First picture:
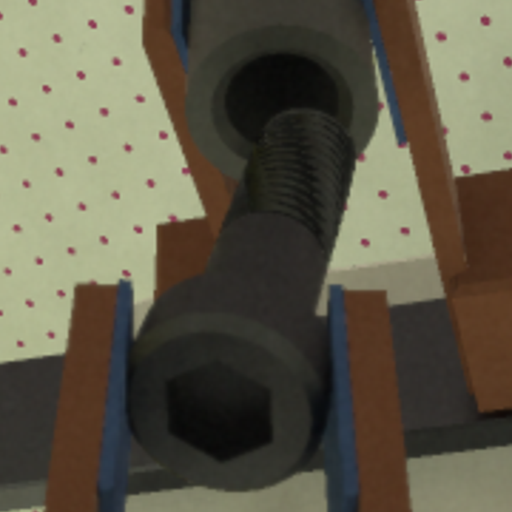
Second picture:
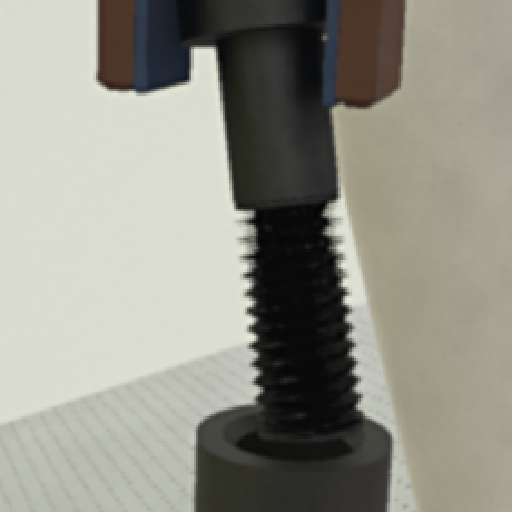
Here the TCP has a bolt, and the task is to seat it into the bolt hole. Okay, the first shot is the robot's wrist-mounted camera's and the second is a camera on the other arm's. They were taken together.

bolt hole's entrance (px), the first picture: (282, 109)
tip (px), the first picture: (306, 152)
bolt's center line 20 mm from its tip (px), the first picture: (271, 256)
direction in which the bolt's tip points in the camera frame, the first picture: [0.20, -0.36, 0.91]
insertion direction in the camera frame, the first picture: [0.02, -0.48, 0.88]
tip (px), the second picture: (312, 433)
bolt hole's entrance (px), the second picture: (294, 434)
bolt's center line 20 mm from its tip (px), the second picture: (288, 213)
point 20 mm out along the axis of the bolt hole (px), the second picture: (304, 225)
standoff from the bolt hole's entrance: 1.7 mm
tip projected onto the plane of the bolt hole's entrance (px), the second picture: (311, 451)
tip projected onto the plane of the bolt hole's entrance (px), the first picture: (306, 142)
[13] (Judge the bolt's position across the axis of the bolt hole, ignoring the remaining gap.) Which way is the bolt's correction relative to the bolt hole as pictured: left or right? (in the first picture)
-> Left
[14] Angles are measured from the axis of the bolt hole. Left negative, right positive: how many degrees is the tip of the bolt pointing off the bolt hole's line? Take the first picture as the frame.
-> 10°
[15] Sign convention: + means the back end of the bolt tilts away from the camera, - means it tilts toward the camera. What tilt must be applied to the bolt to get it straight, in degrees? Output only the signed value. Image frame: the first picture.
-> +8
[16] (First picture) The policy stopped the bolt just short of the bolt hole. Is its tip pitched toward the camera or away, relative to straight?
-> Its tip is pitched away from the camera.
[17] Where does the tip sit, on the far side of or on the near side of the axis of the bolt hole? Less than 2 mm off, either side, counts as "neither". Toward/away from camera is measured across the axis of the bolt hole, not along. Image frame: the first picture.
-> far side
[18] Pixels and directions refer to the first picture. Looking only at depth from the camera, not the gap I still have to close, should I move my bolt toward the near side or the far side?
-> Toward the near side.
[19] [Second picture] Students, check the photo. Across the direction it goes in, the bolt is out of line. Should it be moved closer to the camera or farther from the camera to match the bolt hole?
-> Farther
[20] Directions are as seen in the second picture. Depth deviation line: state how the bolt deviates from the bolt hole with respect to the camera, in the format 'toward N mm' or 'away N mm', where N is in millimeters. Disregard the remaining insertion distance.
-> toward 4.1 mm
